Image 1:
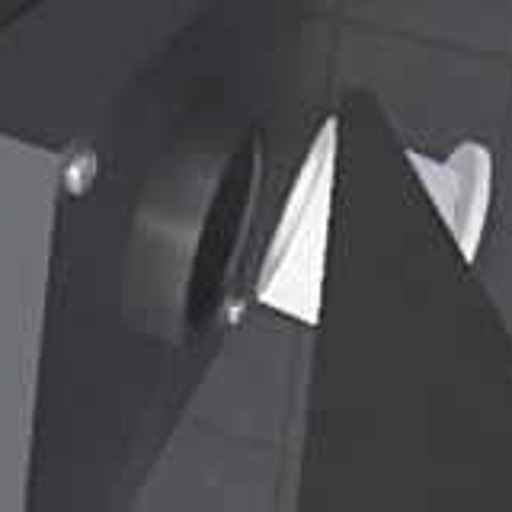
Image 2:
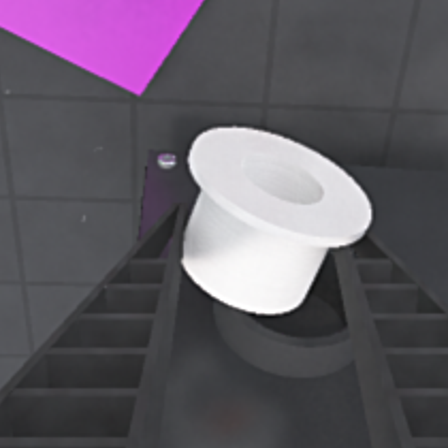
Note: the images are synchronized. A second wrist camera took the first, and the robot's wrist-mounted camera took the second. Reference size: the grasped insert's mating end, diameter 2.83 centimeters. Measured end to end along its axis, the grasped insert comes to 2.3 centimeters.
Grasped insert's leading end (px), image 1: [295, 205]
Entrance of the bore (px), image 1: [227, 231]
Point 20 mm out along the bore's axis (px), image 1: [345, 270]
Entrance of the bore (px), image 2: [297, 282]
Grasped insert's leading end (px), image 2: [243, 266]
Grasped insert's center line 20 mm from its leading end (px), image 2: [278, 189]
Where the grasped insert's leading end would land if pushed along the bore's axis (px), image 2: [236, 304]
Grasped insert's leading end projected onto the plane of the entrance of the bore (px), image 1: [222, 182]

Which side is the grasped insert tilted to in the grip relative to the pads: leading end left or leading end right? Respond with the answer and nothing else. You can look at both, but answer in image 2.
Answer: Left

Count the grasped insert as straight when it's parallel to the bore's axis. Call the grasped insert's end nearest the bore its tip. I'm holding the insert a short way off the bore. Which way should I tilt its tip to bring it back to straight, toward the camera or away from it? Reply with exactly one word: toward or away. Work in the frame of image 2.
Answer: away

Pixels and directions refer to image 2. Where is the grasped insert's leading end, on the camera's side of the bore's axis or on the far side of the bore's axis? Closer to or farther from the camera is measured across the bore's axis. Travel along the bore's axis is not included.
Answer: Camera's side

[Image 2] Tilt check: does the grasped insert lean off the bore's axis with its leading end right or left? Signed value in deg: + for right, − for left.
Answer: -12
